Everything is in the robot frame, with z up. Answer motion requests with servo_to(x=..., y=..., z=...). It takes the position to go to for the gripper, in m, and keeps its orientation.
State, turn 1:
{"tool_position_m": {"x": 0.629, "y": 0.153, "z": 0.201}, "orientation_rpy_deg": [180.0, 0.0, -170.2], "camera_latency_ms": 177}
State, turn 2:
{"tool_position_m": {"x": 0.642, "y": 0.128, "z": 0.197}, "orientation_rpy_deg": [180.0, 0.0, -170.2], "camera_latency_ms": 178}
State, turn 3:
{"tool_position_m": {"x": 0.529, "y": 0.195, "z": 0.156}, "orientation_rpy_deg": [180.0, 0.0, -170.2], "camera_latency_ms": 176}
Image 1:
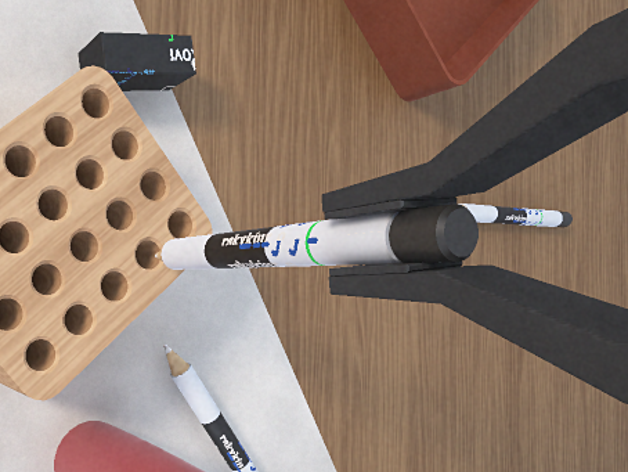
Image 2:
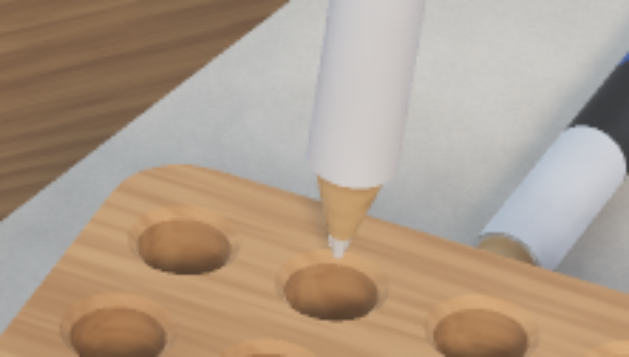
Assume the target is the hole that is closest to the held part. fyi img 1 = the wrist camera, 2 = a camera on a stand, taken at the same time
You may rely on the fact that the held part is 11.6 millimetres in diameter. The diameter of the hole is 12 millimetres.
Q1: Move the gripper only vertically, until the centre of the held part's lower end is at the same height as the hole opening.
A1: servo_to(x=0.529, y=0.195, z=0.152)

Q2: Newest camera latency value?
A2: 176 ms

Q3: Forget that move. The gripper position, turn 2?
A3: {"x": 0.642, "y": 0.128, "z": 0.197}

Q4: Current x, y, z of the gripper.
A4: {"x": 0.529, "y": 0.195, "z": 0.156}

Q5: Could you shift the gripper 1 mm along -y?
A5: servo_to(x=0.529, y=0.194, z=0.156)
